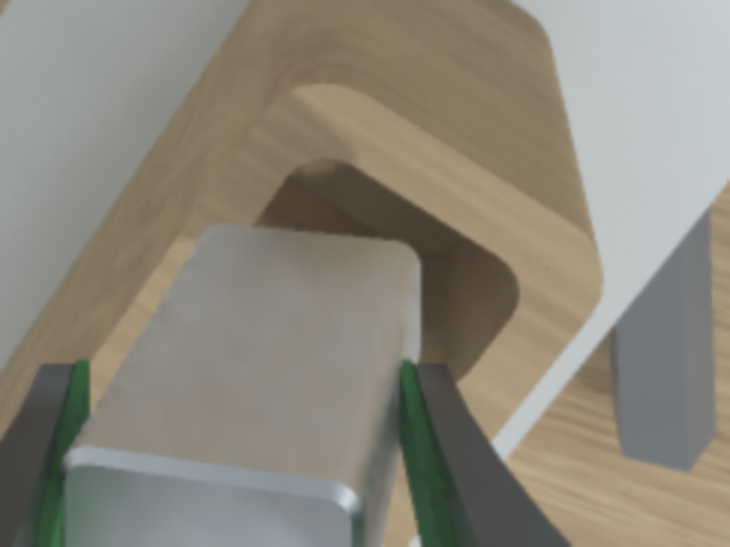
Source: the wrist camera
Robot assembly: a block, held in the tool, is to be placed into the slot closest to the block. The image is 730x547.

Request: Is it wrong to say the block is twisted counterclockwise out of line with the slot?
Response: No
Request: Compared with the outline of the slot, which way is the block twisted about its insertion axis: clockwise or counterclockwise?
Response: It's twisted counterclockwise.
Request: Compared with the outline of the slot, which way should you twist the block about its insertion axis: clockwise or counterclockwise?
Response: Twist it clockwise.
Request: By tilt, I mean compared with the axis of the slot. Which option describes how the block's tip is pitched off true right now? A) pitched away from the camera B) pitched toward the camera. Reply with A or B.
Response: A
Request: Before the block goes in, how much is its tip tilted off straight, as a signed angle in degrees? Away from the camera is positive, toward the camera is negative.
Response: +11.3°
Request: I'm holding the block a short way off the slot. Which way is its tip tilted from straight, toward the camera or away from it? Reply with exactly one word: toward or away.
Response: away
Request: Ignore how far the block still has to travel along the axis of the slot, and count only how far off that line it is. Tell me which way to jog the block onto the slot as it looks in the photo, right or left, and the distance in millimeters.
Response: Right, 8.0 millimeters
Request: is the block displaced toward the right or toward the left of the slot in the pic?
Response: toward the left
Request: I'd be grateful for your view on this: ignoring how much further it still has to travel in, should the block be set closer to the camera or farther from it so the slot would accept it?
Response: farther
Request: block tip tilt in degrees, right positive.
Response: 6.9
